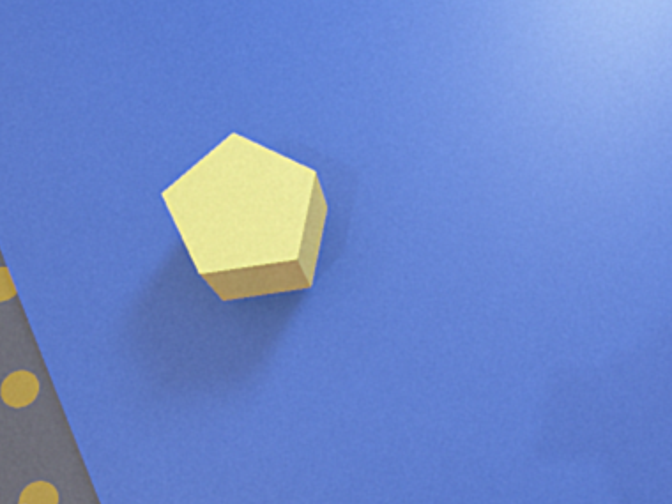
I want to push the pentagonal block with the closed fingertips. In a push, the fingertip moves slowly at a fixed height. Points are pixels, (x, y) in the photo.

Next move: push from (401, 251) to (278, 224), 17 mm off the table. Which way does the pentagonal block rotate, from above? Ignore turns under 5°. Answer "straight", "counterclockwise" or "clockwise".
straight
